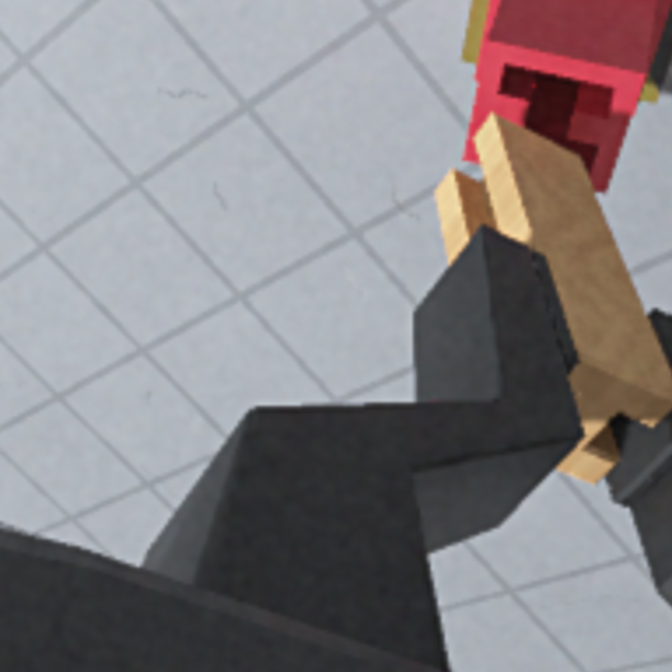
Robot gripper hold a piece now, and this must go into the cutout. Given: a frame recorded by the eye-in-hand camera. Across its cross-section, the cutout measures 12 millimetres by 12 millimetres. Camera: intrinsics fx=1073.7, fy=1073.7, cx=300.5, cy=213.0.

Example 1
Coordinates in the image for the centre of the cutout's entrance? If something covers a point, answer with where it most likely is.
[548, 120]
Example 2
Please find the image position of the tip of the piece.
[505, 172]
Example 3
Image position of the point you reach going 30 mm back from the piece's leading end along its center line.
[560, 351]
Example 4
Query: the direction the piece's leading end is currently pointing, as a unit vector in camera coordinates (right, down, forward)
[0.00, -0.55, 0.83]
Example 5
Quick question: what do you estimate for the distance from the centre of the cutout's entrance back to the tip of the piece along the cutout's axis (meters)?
0.0036 m
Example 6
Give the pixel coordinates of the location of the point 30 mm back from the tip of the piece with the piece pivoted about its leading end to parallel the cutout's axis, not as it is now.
[449, 375]
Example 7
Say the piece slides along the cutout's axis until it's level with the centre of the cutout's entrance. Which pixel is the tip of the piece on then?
[511, 152]
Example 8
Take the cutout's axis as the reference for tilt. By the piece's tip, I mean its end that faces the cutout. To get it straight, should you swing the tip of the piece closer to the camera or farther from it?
closer
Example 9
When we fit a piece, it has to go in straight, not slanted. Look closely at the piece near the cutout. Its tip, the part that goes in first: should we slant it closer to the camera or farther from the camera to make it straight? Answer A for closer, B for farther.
A
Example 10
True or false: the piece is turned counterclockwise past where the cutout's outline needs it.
False
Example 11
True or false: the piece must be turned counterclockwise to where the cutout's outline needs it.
True
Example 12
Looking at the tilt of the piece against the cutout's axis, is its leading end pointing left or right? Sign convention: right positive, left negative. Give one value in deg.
-17
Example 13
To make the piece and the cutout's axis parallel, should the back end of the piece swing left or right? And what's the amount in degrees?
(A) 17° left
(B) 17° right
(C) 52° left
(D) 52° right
A
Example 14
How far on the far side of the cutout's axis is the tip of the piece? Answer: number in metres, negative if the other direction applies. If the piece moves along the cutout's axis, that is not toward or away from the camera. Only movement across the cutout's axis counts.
0.0056
